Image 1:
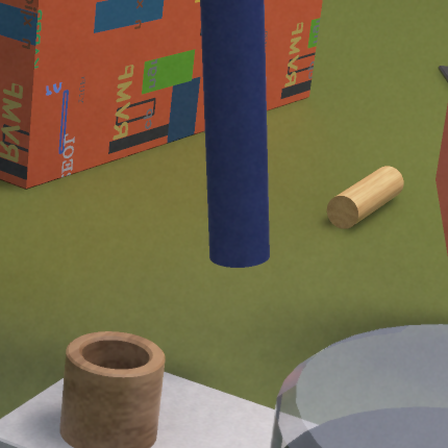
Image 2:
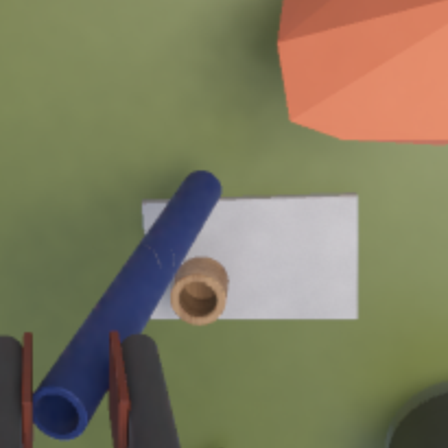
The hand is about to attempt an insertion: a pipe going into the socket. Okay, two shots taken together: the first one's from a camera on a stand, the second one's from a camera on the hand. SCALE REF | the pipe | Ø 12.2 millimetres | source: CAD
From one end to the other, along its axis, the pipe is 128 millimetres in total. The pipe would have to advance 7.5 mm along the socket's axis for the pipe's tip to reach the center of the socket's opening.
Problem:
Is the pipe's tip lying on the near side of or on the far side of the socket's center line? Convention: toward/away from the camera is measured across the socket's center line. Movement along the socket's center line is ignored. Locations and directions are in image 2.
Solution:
near side

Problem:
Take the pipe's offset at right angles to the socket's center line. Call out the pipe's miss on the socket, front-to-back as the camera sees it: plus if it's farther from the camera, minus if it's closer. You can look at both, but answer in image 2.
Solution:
-39.8 mm

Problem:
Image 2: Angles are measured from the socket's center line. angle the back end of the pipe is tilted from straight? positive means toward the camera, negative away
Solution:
-5°

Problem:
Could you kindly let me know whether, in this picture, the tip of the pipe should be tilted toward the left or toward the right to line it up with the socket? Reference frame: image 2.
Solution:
The tip should be tilted toward the left.

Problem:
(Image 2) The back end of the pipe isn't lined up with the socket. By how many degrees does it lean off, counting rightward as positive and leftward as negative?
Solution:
-7°
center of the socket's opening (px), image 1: [116, 352]
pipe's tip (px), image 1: [239, 256]
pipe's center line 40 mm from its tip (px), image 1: [234, 63]
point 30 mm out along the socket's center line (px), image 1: [130, 199]
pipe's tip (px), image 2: [202, 189]
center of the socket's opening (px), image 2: [197, 300]
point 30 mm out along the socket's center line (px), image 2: [188, 340]
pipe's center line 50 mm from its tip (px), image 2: [160, 254]
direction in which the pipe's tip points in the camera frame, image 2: [0.35, -0.39, 0.85]
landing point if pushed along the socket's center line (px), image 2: [204, 182]
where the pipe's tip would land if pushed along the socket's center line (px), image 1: [235, 290]
